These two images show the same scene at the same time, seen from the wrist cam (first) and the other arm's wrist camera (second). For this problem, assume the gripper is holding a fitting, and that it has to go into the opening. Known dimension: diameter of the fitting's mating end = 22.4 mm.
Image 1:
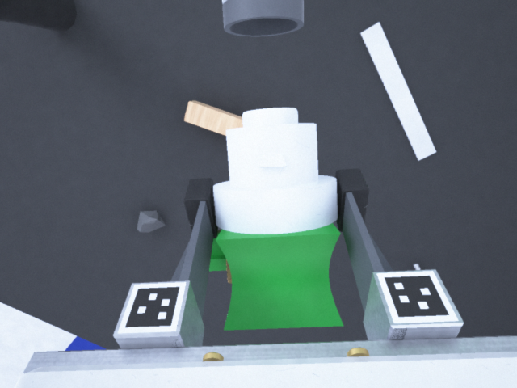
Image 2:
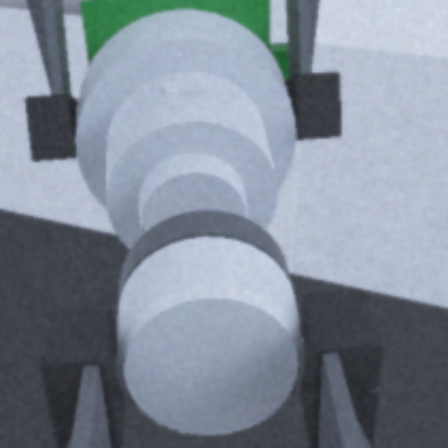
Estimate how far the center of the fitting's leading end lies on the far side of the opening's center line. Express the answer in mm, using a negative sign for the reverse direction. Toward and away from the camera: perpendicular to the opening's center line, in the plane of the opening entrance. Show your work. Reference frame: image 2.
Image 2: tip at [194, 218], opening at [204, 285]
Image 1: tip at [269, 111], opening at [263, 27]
Let g be the gap along the axis, d the offset away from image 2's camera, and s the offset to the right in image 2
s ≈ -1.1 mm
In image 2 it looks 13.9 mm out along the axis: 0.55 g - 0.84 d - 0.01 s = 13.9
In image 1 it looks 30.4 mm out along the axis: 0.98 g + 0.22 d = 30.4
Solving: g = 30.3 mm, d = 3.3 mm
So: 3.3
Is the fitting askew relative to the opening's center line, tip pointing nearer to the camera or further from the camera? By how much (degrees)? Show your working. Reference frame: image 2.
Tip at [194, 218]
50 mm back along its center line: [181, 103]
If it were straight, that would be at [187, 119]
The difference has a component of 17.0 px nearer to the camera
At about 3.88 px/mm, that's 17.0 / 3.88 = 4.4 mm
Its back end leans asin(4.4 / 50) = 5° that way, so its tip points further from the camera
So: Further, 5°
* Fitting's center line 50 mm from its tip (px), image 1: [277, 231]
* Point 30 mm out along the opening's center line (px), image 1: [266, 110]
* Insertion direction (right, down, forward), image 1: [-0.05, -0.97, -0.23]
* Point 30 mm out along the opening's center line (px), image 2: [198, 203]
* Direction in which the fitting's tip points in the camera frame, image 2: [0.05, 0.69, -0.73]
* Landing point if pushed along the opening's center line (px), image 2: [199, 301]
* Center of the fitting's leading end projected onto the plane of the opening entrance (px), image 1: [266, 29]
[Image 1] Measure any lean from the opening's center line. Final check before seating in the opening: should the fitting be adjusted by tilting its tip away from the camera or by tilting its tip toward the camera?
It should be adjusted by tilting its tip 5° toward the camera.
